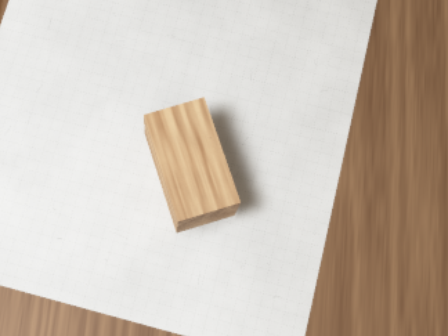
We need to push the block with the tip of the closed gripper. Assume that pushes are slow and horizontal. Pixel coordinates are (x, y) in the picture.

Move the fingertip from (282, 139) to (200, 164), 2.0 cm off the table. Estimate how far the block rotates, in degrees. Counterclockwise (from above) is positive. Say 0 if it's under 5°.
0
